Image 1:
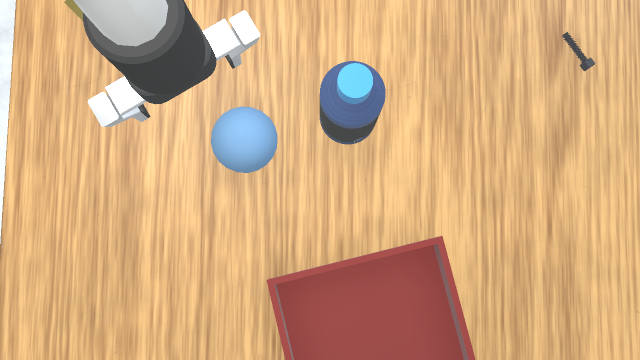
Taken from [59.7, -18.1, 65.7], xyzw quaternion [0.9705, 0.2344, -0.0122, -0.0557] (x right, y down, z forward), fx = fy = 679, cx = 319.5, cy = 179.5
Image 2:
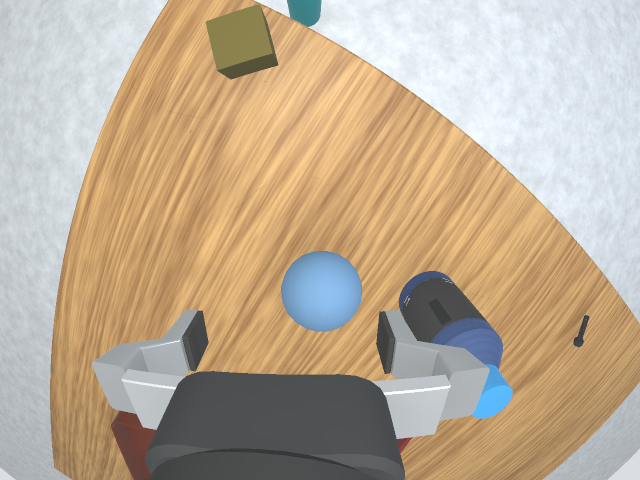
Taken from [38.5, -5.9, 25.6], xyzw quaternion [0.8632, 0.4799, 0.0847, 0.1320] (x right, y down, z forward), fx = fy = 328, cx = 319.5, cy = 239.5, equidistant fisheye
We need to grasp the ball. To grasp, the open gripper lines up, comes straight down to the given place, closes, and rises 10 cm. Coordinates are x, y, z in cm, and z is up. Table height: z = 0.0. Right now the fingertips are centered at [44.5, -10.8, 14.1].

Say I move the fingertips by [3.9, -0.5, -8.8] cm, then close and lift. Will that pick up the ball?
No.

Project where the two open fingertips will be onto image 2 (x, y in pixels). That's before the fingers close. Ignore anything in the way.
[271, 302] and [374, 301]

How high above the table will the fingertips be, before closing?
5.3 cm

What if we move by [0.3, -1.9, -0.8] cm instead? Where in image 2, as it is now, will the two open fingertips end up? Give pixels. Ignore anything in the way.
[187, 338] and [341, 342]

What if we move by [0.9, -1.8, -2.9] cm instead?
[206, 323] and [344, 325]

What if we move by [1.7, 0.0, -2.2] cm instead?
[238, 327] and [384, 327]

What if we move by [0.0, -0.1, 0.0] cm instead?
[204, 328] and [376, 329]

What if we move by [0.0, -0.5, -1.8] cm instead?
[209, 310] and [362, 311]

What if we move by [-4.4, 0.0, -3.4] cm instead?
[173, 222] and [320, 220]

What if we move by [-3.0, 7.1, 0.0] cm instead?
[308, 175] and [496, 182]

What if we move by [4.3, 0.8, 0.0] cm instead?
[278, 385] and [430, 378]
